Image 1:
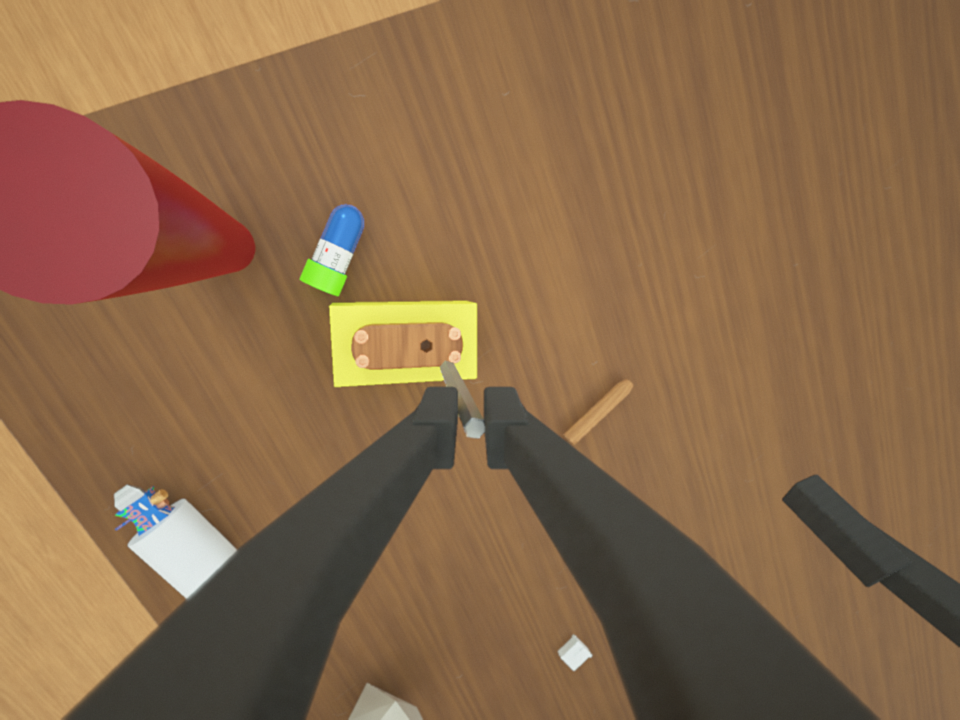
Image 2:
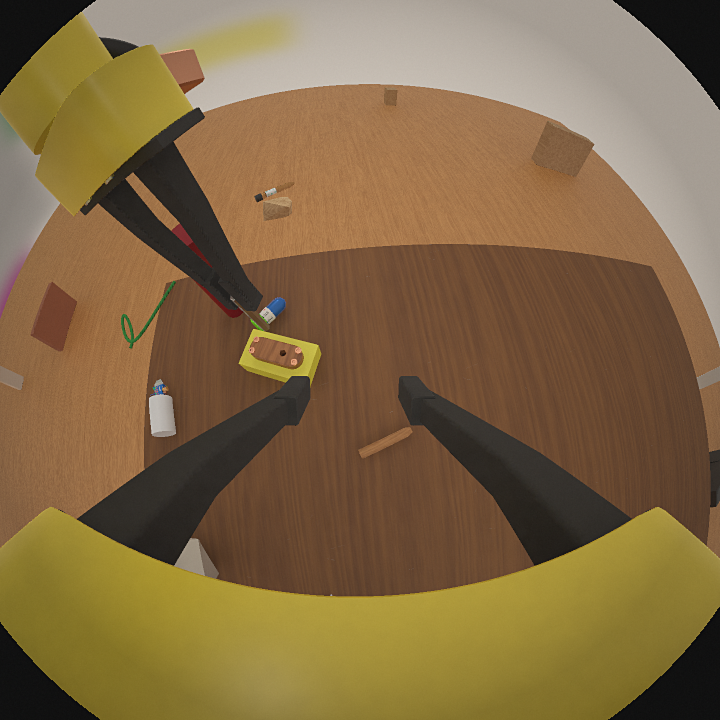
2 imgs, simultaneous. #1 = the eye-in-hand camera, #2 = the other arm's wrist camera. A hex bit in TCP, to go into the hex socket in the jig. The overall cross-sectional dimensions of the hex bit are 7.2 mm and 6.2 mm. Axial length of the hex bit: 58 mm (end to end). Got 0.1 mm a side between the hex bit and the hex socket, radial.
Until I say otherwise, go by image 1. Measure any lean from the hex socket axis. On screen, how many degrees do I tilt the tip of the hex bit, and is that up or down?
6°, down
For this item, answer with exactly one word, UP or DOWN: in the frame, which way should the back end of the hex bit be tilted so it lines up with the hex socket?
UP
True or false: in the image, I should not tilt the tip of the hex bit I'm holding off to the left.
False
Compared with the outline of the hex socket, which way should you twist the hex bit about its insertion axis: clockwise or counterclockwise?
Twist it clockwise.
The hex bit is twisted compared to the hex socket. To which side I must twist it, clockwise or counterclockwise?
Clockwise
